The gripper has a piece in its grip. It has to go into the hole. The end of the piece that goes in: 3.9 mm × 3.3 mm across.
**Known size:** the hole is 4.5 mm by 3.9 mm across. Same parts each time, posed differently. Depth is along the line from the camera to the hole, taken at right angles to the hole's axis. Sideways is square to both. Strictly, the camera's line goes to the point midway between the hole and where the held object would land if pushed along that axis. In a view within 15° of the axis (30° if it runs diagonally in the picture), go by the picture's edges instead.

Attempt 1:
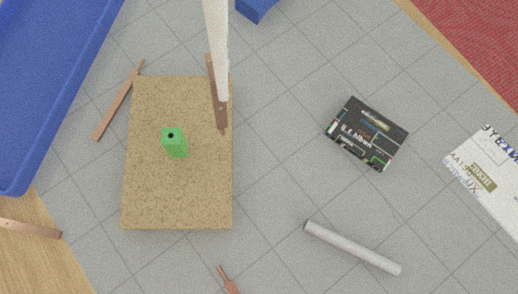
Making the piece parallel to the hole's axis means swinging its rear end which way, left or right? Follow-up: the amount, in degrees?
0°
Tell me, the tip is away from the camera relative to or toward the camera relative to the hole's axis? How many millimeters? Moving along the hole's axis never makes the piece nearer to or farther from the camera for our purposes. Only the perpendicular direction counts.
toward, 13.9 mm
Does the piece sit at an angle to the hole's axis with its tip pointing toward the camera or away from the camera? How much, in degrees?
0°
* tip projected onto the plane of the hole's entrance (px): [223, 138]
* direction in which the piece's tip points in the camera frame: [0.00, 0.27, 0.96]

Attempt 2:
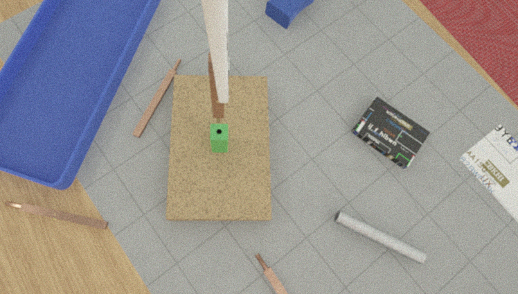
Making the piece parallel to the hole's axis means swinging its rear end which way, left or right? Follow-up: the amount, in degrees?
0°
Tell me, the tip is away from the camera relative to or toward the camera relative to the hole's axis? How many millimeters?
toward, 1.6 mm
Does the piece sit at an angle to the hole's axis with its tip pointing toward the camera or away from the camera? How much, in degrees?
away, 6°
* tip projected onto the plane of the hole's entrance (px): [219, 133]
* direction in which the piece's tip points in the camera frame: [-0.04, 0.16, 0.99]

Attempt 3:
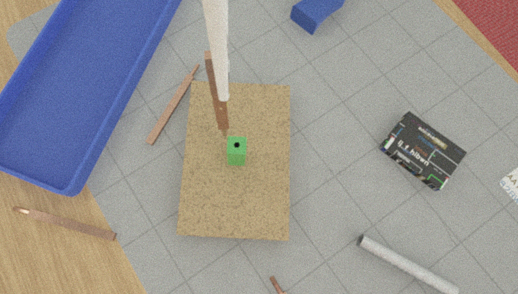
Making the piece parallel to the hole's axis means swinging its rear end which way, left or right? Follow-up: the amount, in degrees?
right, 1°
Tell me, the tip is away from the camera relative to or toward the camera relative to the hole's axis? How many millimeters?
away, 3.8 mm
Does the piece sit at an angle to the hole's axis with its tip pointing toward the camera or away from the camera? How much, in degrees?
toward, 1°
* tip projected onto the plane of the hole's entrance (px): [225, 139]
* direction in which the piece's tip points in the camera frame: [0.02, 0.28, 0.96]

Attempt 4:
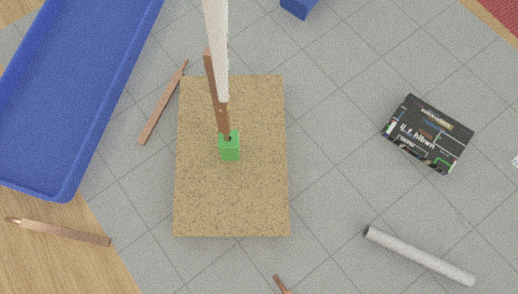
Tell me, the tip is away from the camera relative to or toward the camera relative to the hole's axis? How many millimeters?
toward, 0.6 mm
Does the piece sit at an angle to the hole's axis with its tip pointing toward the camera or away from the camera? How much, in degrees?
toward, 4°
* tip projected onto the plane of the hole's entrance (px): [226, 139]
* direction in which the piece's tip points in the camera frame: [0.04, 0.33, 0.94]

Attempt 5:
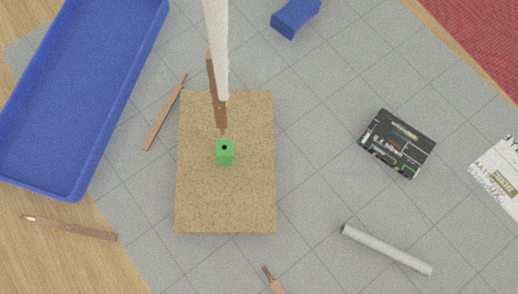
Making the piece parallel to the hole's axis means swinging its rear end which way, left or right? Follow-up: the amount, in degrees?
0°
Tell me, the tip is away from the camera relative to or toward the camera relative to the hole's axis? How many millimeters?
0.0 mm
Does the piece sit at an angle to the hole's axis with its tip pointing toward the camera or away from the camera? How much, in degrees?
0°
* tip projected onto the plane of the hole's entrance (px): [224, 147]
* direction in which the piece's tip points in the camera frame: [0.00, 0.27, 0.96]

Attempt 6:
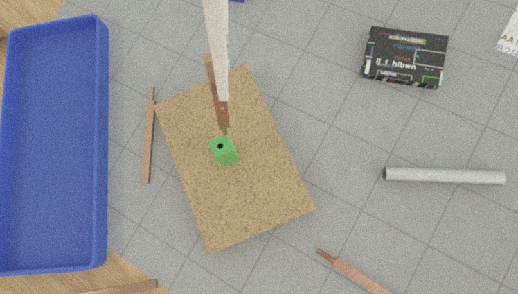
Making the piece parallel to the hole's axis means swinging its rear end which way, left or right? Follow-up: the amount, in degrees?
left, 8°
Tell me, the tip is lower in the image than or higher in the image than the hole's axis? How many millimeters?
higher, 7.4 mm
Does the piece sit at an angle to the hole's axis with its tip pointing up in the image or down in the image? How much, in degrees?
down, 4°
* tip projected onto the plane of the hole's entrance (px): [225, 134]
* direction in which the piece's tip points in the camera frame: [0.03, 0.26, 0.96]
